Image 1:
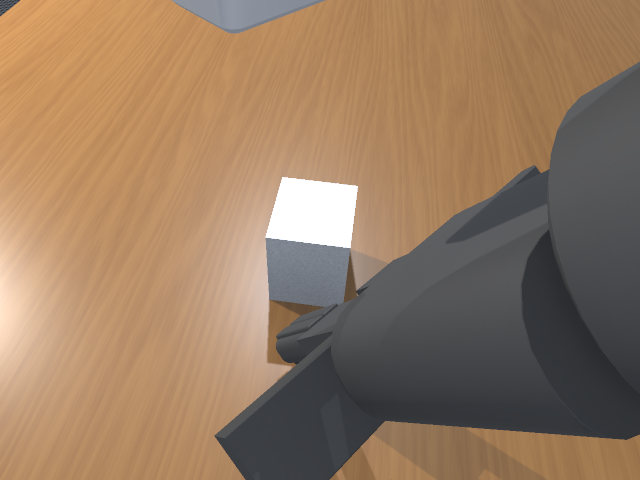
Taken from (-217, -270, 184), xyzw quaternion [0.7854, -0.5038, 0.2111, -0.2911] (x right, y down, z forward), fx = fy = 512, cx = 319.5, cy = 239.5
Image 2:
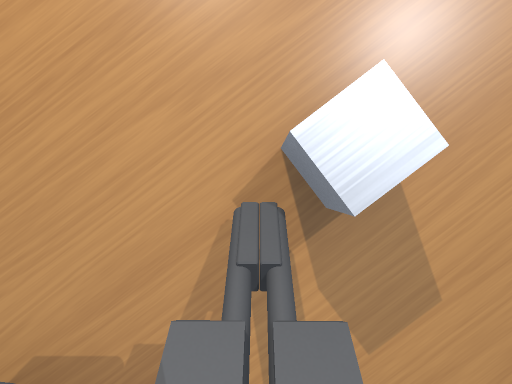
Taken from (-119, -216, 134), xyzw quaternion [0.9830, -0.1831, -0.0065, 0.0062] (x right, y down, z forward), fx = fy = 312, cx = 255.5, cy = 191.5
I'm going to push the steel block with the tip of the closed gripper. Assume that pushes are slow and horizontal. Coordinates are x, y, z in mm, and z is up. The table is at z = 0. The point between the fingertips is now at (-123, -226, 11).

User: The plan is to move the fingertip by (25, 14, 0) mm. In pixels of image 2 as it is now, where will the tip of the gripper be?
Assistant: (305, 160)

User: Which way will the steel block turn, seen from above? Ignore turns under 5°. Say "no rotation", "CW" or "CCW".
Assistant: CW

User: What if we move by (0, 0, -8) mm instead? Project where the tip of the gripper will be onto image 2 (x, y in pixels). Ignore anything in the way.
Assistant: (259, 213)

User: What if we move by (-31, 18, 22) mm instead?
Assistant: (150, 204)

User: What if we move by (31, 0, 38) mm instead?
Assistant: (365, 187)

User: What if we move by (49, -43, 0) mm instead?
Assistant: (413, 272)

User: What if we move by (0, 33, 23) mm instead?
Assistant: (222, 127)
